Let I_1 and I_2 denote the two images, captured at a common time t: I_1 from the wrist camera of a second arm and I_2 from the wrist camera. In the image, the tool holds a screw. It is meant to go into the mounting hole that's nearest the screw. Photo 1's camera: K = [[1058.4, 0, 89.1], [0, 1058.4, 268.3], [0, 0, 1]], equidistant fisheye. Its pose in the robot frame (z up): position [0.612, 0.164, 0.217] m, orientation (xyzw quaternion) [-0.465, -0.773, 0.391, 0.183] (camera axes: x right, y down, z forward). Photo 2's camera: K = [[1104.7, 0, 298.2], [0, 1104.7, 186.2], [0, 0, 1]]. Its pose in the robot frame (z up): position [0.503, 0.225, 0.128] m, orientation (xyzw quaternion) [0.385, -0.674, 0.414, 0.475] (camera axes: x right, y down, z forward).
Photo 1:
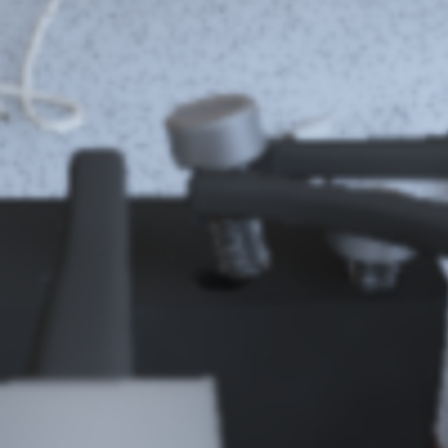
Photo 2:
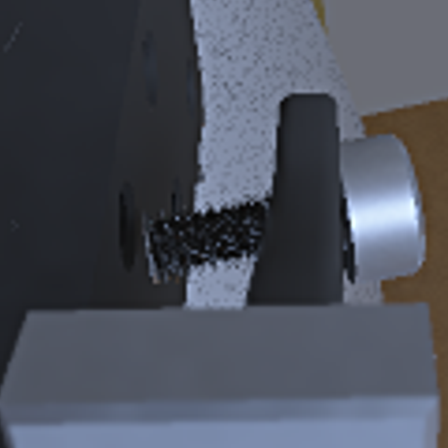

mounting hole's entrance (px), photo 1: (220, 278)
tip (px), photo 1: (244, 266)
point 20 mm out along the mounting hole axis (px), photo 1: (219, 189)
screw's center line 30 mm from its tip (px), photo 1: (215, 132)
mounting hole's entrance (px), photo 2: (128, 225)
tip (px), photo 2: (146, 248)
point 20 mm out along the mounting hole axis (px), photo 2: (276, 221)
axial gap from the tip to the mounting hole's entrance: 3.2 mm
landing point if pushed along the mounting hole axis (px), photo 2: (122, 249)
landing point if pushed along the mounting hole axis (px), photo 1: (244, 280)

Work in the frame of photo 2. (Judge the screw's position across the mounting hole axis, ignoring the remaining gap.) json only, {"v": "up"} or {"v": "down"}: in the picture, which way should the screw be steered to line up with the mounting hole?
{"v": "up"}

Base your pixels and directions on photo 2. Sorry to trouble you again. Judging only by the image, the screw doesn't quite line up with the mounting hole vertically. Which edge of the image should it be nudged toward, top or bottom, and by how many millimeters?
Top, 3.1 mm

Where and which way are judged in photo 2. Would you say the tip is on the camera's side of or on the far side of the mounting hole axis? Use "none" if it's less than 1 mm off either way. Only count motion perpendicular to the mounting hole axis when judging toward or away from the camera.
camera's side

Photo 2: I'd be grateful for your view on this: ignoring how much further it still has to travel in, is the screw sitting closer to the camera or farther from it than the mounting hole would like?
closer

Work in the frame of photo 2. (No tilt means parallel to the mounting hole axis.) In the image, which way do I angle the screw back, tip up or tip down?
Tip up

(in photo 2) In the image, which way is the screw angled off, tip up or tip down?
Tip down

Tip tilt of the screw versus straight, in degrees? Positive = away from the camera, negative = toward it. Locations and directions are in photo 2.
-7°

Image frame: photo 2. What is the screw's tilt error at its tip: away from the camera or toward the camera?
The tip is off by 7° toward the camera.
